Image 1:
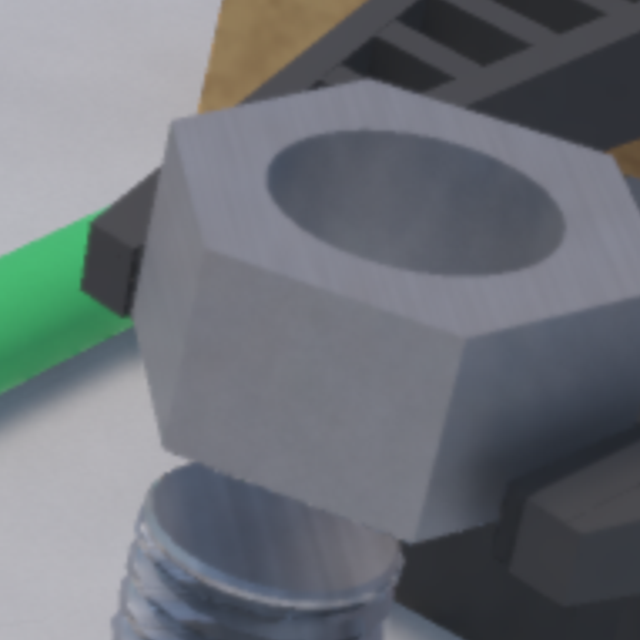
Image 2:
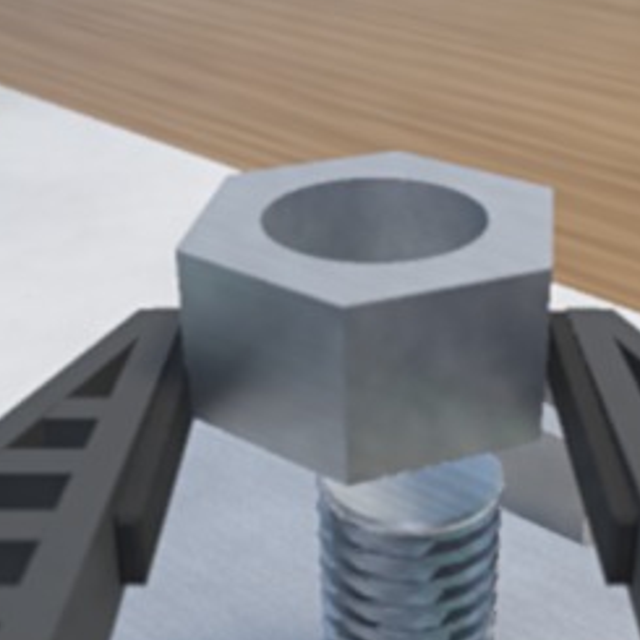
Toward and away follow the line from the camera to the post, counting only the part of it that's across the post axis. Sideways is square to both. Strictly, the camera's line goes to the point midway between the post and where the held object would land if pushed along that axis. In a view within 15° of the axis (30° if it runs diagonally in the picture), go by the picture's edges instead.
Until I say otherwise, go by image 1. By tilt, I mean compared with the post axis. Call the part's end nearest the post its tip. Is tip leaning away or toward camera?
away
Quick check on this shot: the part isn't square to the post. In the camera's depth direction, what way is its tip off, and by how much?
Away from the camera, 2°
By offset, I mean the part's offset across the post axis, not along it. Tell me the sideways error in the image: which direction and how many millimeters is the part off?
Right, 4 mm
